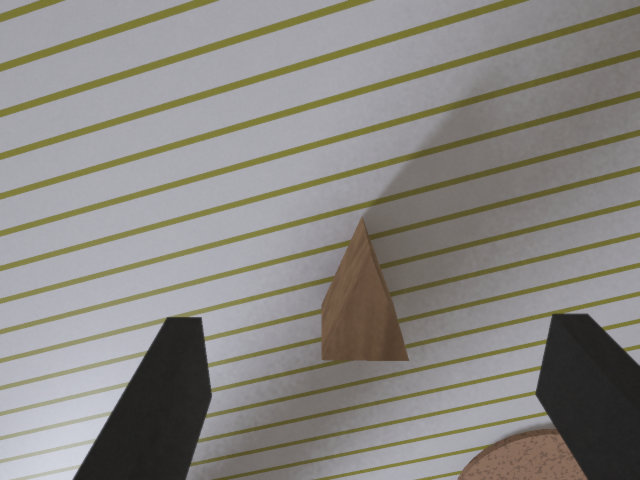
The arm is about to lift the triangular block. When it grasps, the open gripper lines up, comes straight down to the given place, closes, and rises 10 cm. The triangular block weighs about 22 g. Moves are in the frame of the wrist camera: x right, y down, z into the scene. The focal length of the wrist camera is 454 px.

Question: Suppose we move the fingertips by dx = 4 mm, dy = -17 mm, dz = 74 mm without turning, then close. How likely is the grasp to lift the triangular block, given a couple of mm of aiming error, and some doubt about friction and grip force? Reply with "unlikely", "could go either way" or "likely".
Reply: could go either way

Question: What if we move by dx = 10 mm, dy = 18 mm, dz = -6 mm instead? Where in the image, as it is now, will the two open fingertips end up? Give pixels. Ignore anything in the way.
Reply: (250, 456) and (608, 454)

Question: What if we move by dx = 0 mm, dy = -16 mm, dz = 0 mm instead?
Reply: (207, 278) and (542, 275)

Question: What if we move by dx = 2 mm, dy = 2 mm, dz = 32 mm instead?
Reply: (242, 333) and (492, 331)

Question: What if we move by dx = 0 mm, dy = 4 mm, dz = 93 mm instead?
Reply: (263, 308) and (431, 307)
